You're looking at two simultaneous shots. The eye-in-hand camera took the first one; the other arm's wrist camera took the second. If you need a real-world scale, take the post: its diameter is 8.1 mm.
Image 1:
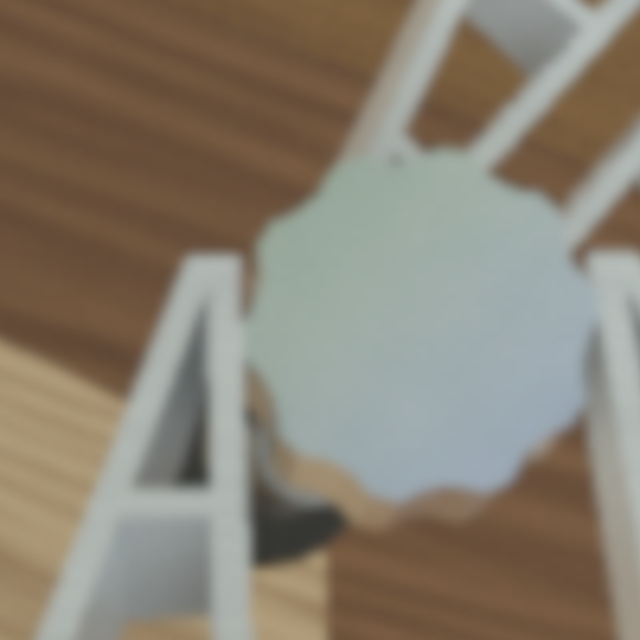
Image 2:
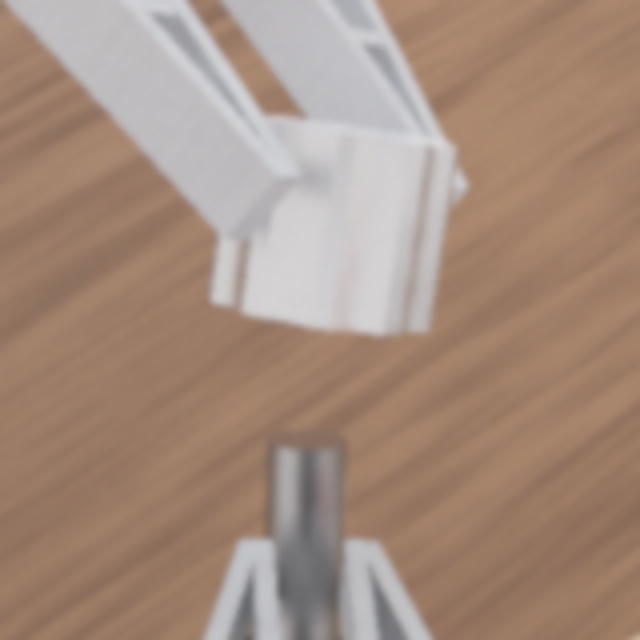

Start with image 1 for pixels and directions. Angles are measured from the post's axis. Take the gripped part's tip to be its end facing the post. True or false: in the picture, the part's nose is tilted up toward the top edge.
False

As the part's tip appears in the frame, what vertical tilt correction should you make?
Tip tilted up

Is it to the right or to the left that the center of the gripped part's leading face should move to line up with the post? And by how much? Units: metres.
left, 0.0035 m

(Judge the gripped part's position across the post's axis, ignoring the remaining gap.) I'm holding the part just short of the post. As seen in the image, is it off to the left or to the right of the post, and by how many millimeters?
To the right, 3.5 mm

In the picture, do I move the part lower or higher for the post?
Move it lower in the picture.

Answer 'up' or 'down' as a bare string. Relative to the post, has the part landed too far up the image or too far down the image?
up

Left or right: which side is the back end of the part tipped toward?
Left

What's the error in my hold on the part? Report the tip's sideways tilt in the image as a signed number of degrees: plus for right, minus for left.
7°

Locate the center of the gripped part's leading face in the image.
(400, 367)

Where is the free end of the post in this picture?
(313, 446)

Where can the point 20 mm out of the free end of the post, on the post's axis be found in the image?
(363, 426)

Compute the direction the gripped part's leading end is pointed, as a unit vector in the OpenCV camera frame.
[-0.05, 0.16, 0.99]

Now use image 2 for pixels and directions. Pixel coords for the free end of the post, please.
(307, 439)

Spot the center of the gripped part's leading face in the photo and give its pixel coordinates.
(319, 310)

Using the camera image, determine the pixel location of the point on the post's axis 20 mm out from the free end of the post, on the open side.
(311, 238)

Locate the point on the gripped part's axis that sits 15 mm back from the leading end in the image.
(341, 151)

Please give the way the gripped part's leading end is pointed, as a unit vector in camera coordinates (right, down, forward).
[-0.12, 0.94, 0.31]

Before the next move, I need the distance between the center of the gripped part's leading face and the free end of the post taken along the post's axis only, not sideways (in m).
0.0140 m

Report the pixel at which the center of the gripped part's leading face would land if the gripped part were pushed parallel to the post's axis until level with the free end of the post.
(315, 454)

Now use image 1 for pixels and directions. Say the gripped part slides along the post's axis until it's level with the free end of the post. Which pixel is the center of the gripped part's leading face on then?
(362, 386)
